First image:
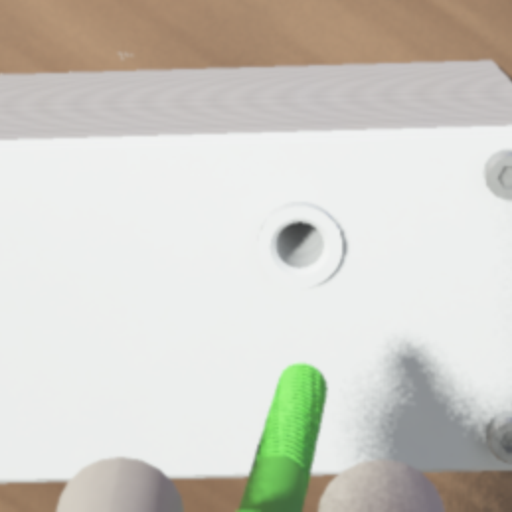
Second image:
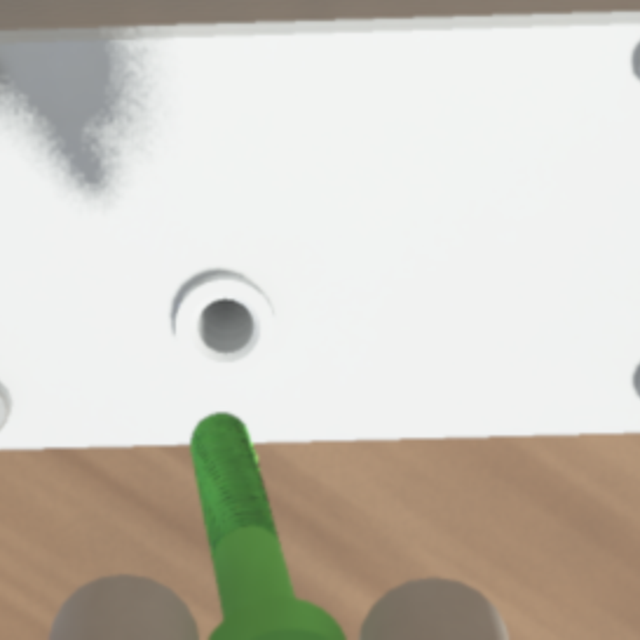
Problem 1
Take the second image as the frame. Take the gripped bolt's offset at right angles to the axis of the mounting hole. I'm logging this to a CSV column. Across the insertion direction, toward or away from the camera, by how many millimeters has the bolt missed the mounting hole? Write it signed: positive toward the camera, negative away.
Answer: 2

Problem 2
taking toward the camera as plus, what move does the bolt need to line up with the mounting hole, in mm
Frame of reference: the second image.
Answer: -2 mm

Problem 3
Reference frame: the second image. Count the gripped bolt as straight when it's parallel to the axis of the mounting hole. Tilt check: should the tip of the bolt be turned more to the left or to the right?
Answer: right
